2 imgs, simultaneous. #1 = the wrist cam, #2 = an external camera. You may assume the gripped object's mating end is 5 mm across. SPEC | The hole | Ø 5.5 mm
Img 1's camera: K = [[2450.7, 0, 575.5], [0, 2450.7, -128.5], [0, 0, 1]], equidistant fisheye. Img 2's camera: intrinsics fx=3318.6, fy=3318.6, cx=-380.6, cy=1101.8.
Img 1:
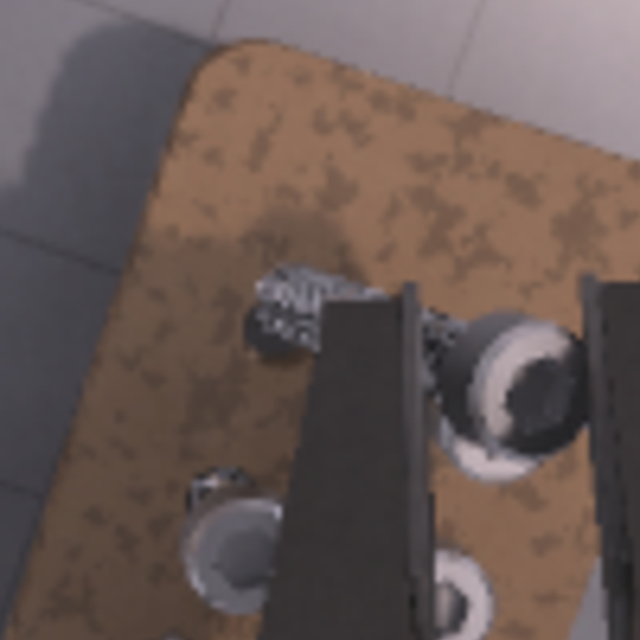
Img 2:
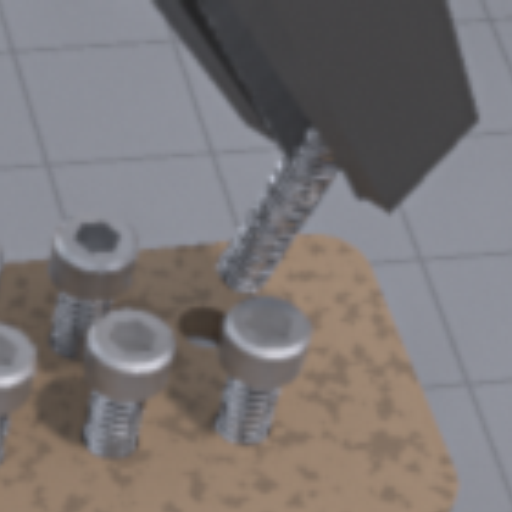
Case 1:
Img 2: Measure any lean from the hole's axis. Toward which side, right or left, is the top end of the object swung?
right
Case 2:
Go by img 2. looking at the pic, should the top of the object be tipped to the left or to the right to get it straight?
left
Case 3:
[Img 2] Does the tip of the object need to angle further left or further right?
Further right
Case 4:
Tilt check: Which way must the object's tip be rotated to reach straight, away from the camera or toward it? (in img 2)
The tip must be rotated 11° toward the camera.
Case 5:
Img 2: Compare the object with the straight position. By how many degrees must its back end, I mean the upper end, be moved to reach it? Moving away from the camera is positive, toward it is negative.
+11°
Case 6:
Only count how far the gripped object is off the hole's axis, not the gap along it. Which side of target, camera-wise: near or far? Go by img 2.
Far.
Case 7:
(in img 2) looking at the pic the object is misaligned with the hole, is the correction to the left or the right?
to the left
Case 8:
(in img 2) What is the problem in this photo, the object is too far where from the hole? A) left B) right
B
